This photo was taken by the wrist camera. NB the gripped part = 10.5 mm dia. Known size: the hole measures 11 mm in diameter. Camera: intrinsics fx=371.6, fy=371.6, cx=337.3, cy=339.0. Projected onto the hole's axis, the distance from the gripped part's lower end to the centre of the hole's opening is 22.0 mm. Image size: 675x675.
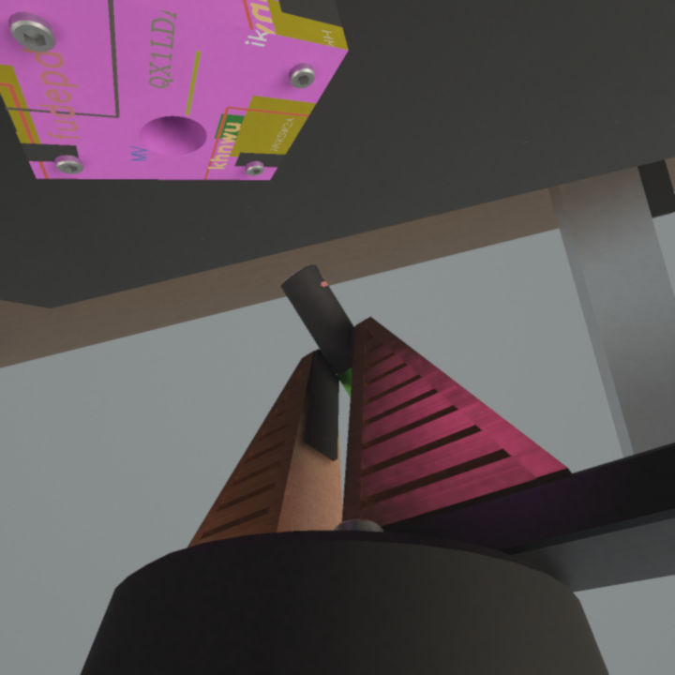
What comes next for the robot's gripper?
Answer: Swing the gripped part's tail end 17.7° left, pivoting on its tip. Move the gripped part 17 mm left and 28 mm towards the camera. Then guide it straight in.
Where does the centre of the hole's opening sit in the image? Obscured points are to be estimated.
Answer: [174, 137]
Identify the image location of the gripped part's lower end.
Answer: [297, 275]
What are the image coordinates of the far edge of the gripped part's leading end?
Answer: [296, 279]
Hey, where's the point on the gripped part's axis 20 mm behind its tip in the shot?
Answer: [339, 341]
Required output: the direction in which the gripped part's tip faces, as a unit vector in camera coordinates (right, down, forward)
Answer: [-0.53, -0.85, -0.04]
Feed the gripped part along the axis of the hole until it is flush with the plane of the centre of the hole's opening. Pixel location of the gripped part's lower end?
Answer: [276, 191]
